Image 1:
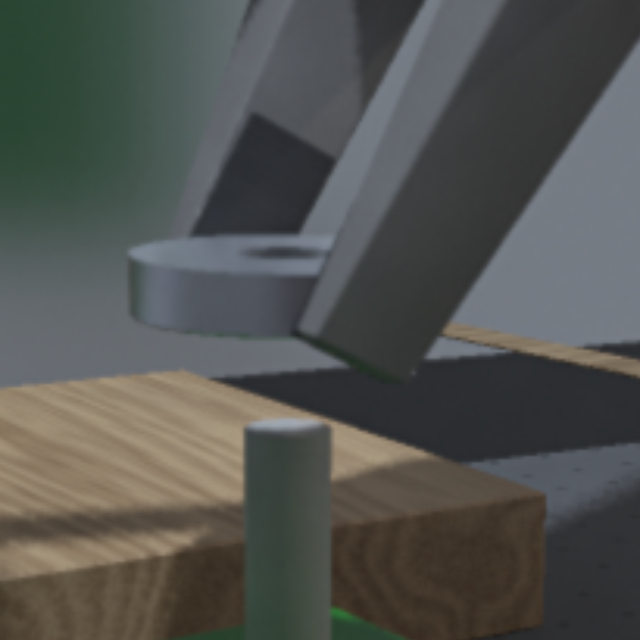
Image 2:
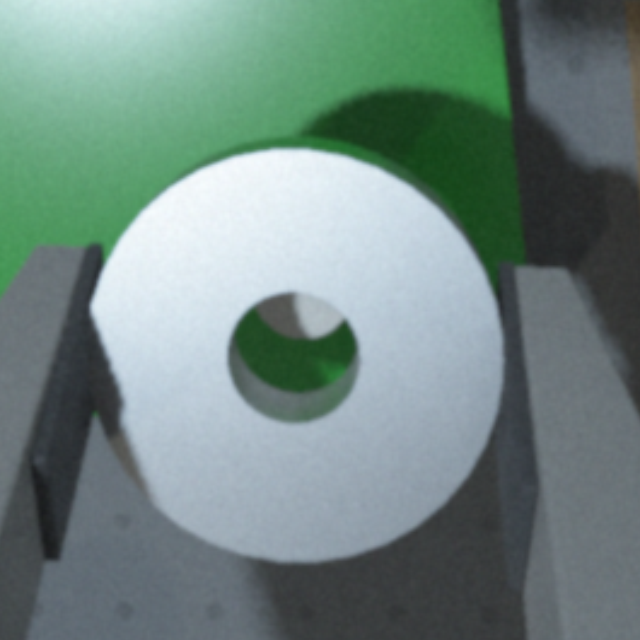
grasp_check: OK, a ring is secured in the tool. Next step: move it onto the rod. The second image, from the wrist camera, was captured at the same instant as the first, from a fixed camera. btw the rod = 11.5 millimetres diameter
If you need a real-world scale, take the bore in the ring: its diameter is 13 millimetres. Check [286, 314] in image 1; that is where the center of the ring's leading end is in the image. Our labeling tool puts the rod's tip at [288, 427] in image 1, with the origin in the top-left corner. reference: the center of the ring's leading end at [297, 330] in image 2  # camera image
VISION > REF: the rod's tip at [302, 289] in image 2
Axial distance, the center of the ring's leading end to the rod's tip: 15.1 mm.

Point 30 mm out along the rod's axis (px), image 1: [288, 199]
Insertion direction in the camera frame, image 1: [-0.03, 0.98, 0.19]
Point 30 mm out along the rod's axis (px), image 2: [287, 385]
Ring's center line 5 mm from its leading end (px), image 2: [294, 347]
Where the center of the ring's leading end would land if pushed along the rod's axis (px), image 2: [303, 287]
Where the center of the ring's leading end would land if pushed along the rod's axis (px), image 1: [286, 427]
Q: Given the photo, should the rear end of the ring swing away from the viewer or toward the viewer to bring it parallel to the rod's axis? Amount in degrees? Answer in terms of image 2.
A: 0 degrees
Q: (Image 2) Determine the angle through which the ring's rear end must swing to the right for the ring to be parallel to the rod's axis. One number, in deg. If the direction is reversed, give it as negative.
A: 0
